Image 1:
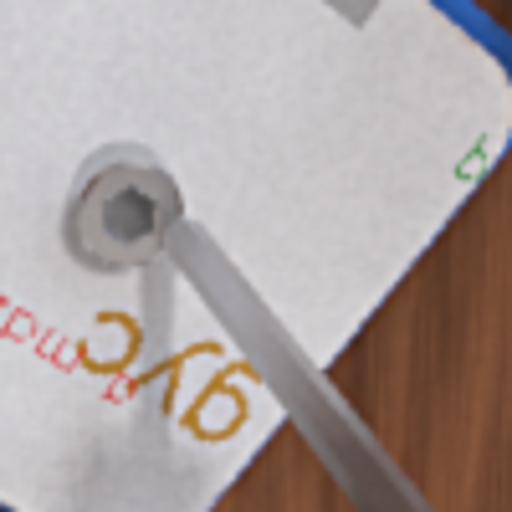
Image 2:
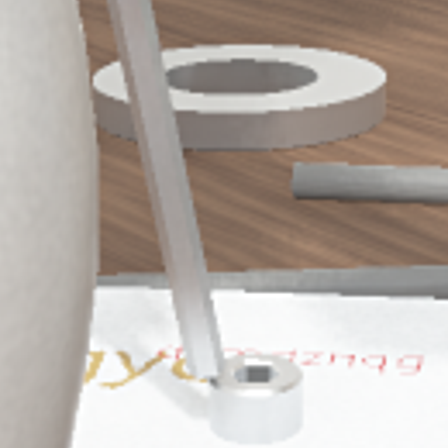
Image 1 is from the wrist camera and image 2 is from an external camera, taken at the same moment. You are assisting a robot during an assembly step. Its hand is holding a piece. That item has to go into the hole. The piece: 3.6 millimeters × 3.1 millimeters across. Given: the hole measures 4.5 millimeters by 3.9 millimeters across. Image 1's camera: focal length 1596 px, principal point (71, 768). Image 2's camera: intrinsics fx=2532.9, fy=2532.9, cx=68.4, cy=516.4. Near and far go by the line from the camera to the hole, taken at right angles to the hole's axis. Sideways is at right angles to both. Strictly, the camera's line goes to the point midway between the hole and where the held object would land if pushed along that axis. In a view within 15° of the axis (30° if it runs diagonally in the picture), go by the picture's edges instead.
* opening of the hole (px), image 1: (130, 217)
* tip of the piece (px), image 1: (181, 234)
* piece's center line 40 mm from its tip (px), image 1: (381, 492)
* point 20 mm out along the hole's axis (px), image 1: (170, 318)
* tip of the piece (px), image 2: (207, 371)
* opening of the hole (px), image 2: (255, 371)
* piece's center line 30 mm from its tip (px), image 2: (142, 64)
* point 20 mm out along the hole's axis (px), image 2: (252, 165)
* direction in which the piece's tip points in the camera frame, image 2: [0.21, 0.84, 0.49]
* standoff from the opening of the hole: 0 mm
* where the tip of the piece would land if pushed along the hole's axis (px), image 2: (207, 375)
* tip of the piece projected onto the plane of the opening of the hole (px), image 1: (180, 233)
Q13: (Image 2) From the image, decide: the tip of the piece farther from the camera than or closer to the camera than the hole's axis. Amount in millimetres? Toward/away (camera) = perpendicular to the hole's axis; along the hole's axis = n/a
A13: closer, 1 mm
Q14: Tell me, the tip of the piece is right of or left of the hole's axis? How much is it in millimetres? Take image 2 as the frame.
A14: left, 4 mm
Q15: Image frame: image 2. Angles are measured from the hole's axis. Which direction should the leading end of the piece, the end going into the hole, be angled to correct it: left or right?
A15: left
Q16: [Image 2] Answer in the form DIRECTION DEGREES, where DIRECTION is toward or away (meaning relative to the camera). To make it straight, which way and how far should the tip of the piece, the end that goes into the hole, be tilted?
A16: toward 1.5
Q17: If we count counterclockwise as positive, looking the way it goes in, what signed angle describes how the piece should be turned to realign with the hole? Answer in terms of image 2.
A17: -12.2°
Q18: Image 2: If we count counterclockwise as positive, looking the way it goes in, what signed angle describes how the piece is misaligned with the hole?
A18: 12.2°
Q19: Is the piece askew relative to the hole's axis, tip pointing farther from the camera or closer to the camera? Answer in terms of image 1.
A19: closer
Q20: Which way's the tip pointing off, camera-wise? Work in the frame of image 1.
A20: Toward the camera.
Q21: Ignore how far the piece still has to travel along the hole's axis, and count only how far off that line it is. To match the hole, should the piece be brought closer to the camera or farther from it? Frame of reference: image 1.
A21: Closer
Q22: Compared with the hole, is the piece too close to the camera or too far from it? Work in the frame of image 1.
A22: Too far
